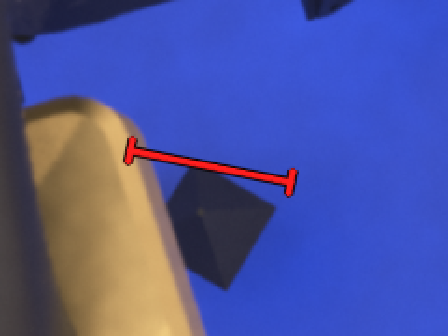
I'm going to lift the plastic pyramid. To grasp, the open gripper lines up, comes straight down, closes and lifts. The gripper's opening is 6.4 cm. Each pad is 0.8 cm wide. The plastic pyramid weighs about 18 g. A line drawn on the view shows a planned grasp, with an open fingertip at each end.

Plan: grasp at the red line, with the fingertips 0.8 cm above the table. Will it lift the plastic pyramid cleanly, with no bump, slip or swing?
No
